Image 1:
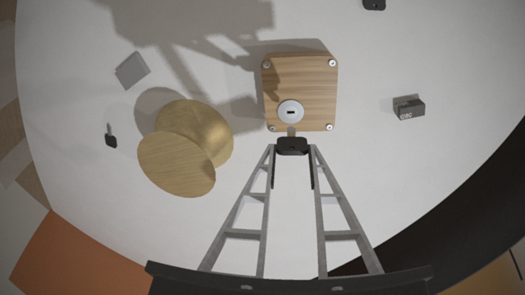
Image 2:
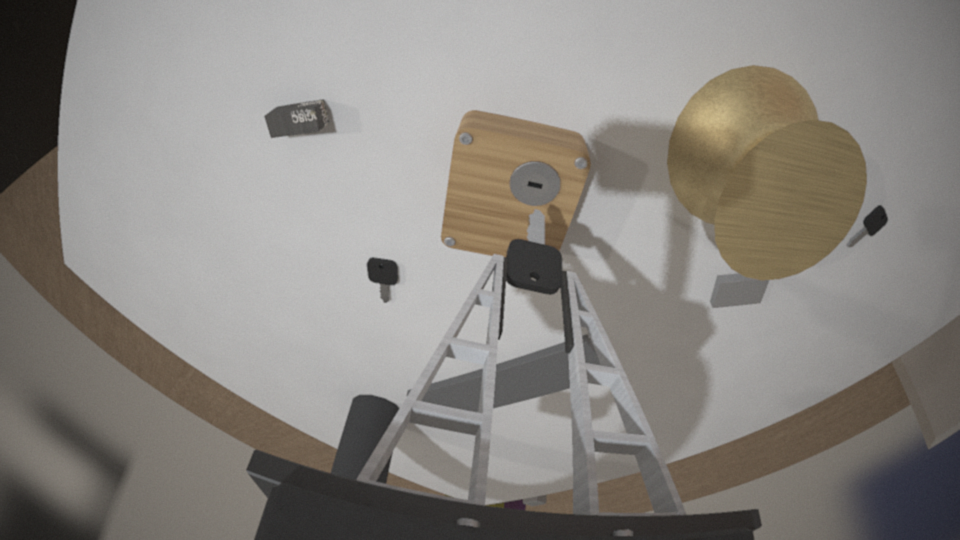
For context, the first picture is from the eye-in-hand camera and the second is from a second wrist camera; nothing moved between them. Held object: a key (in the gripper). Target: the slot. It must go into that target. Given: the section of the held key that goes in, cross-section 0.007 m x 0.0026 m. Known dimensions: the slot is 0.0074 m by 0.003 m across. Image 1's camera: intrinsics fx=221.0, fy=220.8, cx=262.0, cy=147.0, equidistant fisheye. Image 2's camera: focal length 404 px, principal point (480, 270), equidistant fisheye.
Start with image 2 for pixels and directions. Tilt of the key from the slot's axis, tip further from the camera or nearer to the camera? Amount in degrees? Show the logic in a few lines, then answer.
If it were straight, the key would be seen about 34° from end-on
It's seen about 41° from end-on
Its back end leans 41 - 34 = 7° further from the camera, so its tip points nearer to the camera
Final answer: 7° nearer
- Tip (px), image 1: (291, 127)
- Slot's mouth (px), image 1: (290, 112)
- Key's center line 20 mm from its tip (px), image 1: (291, 138)
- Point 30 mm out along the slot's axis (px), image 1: (291, 129)
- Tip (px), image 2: (536, 211)
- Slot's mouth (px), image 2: (535, 185)
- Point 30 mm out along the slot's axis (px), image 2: (535, 220)
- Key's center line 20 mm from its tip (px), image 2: (535, 244)
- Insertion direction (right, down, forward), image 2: [0.10, -0.67, 0.73]
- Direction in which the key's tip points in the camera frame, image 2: [0.12, -0.76, 0.64]
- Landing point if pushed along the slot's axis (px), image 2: (535, 182)
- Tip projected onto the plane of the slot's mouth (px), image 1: (290, 113)
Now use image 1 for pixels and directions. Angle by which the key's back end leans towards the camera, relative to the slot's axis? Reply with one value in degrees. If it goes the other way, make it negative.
7
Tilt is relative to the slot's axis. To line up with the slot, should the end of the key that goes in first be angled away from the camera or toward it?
toward
